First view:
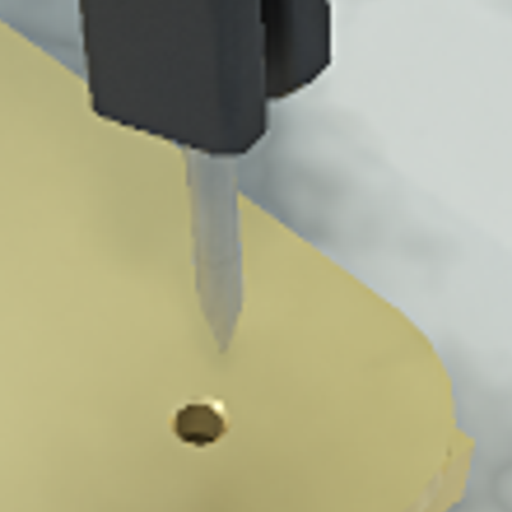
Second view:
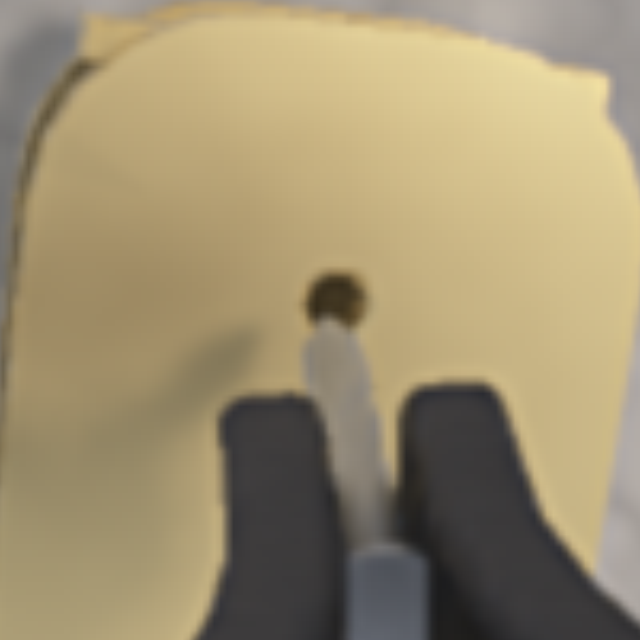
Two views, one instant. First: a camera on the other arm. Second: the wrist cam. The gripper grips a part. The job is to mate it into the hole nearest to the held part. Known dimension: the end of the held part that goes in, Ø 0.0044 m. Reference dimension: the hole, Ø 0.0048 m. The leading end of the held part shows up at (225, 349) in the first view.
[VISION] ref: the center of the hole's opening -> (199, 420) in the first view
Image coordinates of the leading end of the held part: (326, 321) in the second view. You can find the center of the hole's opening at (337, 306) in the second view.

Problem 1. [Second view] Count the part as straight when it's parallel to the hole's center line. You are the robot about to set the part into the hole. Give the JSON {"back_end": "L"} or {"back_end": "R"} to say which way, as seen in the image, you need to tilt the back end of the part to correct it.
{"back_end": "R"}
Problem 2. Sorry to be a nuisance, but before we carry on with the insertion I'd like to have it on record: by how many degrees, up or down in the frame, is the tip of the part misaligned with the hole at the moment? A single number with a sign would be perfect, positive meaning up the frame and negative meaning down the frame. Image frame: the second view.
+11.4°
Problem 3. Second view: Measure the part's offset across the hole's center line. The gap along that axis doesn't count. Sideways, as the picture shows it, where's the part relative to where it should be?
Too far left
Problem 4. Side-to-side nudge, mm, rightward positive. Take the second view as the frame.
2 mm
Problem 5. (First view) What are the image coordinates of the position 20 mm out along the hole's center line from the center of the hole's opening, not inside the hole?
(209, 293)
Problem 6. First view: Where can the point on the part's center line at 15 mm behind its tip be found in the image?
(215, 227)
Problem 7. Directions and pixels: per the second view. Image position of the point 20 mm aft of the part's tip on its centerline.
(348, 436)
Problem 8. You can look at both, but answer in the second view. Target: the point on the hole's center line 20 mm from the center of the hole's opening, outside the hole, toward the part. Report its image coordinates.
(385, 358)
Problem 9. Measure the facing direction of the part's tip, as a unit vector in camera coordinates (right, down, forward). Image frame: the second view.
[0.00, -0.44, 0.90]
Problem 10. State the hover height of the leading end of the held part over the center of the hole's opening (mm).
10
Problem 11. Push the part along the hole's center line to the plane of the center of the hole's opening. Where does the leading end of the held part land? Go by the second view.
(305, 298)
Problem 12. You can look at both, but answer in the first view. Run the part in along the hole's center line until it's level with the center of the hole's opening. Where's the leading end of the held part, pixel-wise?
(219, 407)
